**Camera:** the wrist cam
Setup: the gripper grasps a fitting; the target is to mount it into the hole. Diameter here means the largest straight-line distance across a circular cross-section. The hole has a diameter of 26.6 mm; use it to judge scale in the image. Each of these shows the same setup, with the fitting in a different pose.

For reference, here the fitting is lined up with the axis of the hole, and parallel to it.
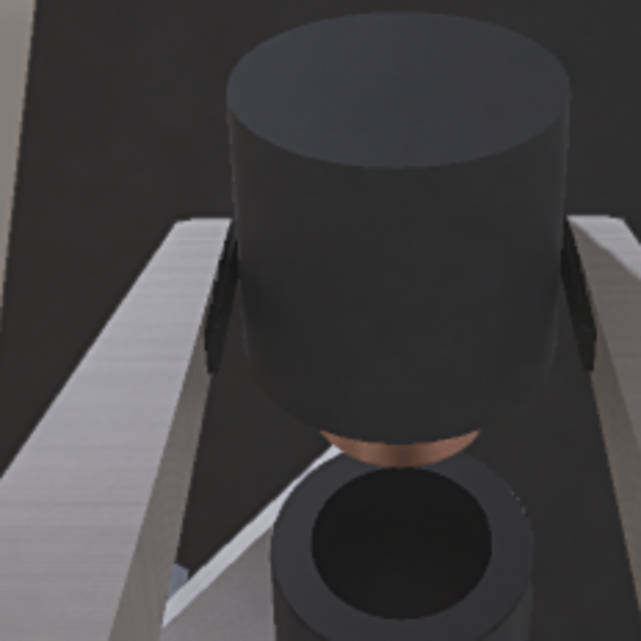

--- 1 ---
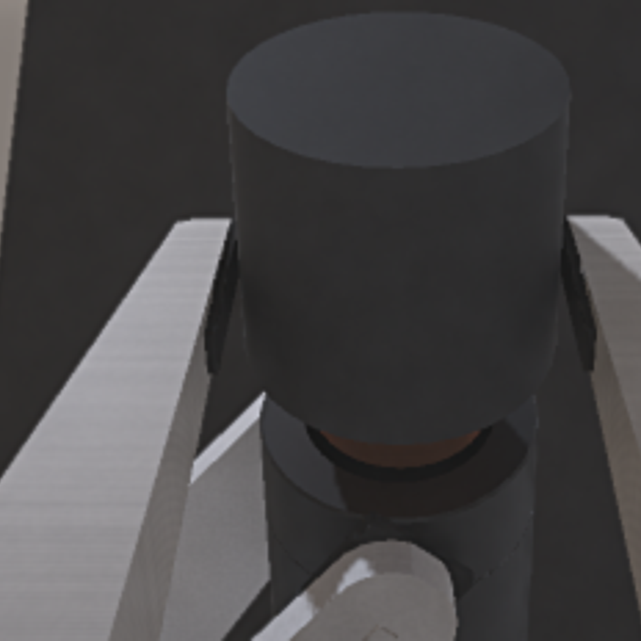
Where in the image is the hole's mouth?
(398, 407)

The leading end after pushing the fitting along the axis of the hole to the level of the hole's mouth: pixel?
(400, 409)

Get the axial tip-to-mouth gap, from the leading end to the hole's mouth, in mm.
2 mm

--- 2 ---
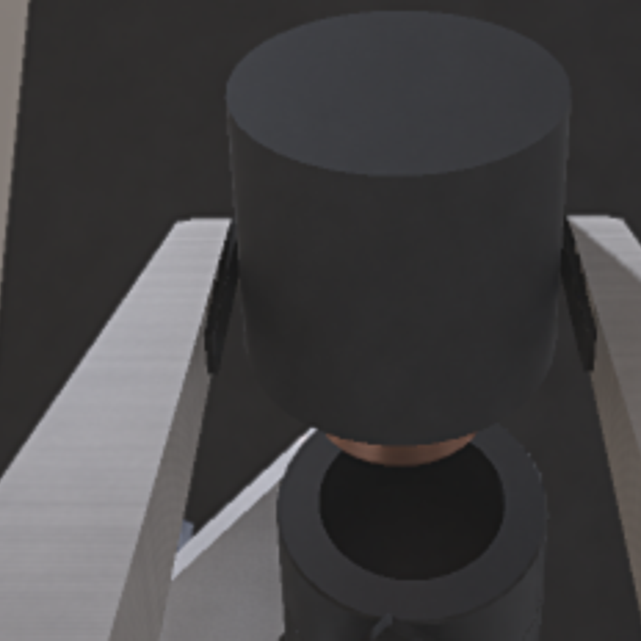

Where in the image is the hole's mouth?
(411, 496)

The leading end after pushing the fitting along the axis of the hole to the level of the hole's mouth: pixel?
(401, 482)

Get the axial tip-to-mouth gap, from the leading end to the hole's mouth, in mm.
16 mm

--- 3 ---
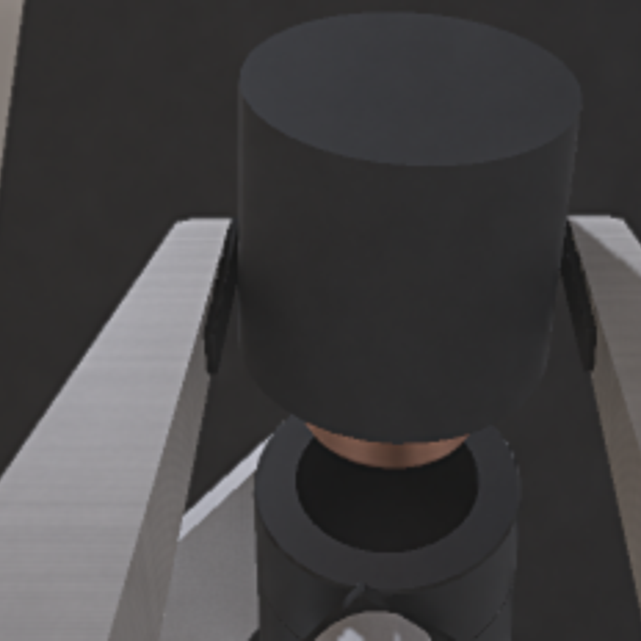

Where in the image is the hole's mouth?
(387, 475)

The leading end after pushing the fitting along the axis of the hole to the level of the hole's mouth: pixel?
(387, 486)

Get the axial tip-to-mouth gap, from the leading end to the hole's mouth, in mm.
15 mm

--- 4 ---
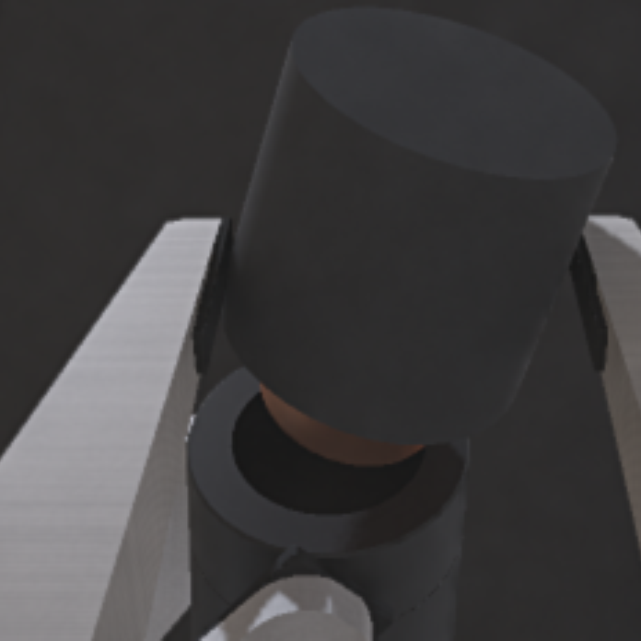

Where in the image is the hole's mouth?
(329, 436)

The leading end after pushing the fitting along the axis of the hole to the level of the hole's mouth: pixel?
(346, 424)

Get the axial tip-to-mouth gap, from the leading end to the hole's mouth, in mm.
5 mm

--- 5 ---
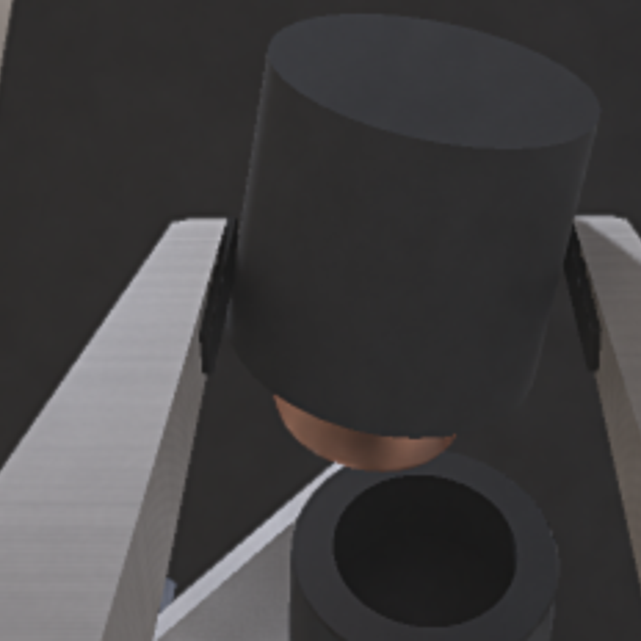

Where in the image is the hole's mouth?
(425, 545)

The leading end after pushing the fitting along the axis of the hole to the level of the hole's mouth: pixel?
(359, 544)

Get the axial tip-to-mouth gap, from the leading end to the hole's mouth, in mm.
24 mm

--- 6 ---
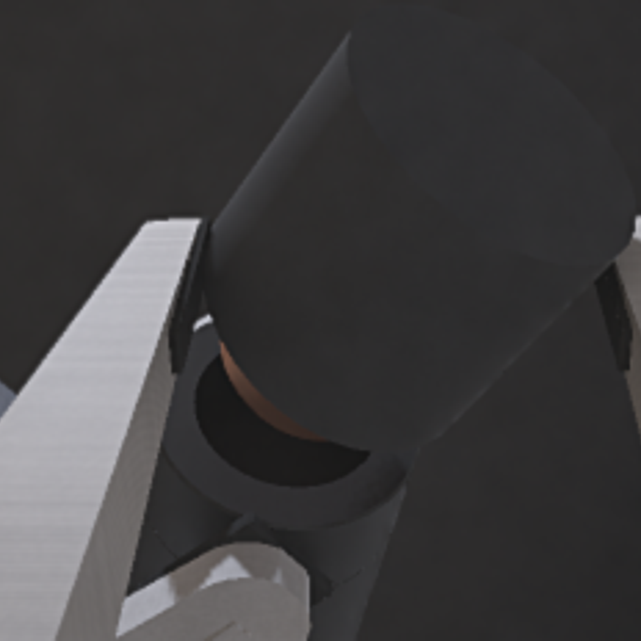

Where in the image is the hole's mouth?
(288, 406)

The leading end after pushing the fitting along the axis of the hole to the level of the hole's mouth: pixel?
(289, 394)

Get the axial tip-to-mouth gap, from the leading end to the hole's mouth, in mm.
7 mm

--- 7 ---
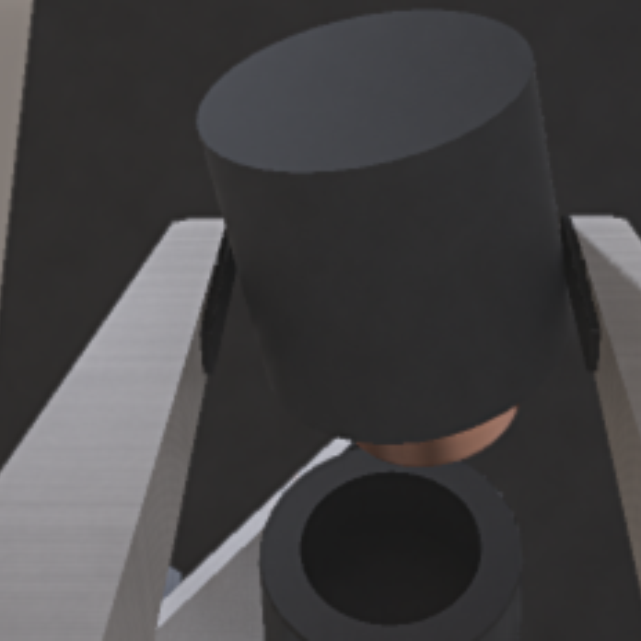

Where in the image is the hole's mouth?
(390, 542)

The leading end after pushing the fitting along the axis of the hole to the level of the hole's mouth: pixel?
(431, 541)

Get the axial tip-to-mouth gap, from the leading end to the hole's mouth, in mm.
27 mm
